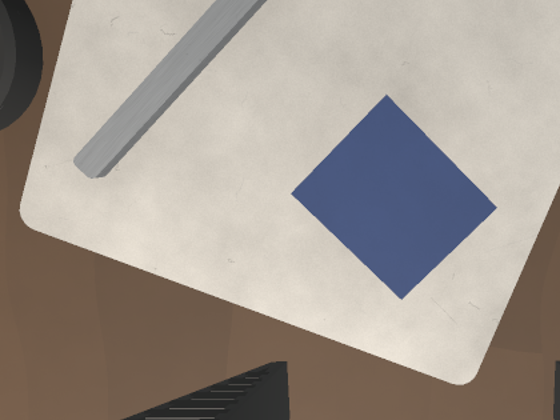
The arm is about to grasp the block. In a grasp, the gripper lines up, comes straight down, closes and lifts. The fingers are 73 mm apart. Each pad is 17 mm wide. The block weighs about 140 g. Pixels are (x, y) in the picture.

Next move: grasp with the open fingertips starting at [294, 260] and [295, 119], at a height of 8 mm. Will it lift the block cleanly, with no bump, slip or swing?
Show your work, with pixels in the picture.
Way in: clear.
The fingers overlap it by 27 mm from their tips.
They meet a corner or a slope.
That's too steep for friction to hold.
Answer: No.
